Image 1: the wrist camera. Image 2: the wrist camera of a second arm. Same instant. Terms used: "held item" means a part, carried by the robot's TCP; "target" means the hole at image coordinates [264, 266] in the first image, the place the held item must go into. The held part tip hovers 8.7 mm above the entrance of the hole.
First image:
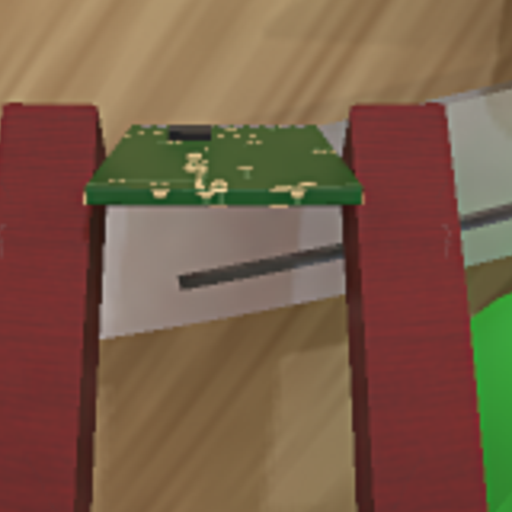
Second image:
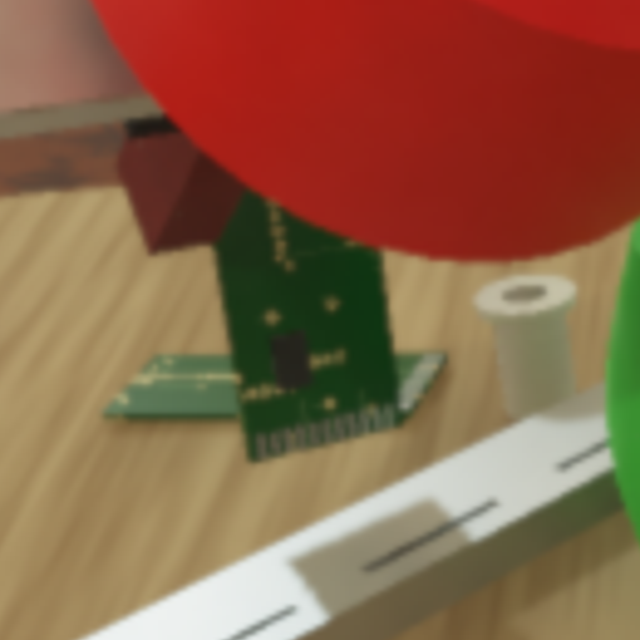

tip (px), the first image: (224, 130)
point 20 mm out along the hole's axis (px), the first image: (255, 308)
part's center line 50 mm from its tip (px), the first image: (224, 189)
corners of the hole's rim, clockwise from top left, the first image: (177, 275), (349, 241), (352, 256), (180, 290)
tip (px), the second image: (327, 444)
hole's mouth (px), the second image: (432, 535)
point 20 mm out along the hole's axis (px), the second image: (408, 408)
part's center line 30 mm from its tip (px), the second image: (298, 243)
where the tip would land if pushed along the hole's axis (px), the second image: (338, 496)
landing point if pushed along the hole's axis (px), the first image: (229, 121)
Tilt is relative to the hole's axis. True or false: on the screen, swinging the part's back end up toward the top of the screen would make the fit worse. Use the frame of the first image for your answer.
True
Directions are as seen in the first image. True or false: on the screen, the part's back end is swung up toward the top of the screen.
True
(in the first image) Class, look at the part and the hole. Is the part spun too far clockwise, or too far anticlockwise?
clockwise
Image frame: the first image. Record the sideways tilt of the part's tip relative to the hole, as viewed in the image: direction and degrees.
Left, 5.2°
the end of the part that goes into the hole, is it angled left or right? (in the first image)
left
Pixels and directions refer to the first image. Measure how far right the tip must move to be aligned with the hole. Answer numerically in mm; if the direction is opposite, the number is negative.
4.9
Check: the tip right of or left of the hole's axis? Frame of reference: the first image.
left
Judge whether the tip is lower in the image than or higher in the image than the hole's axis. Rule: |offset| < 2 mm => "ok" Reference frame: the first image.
higher
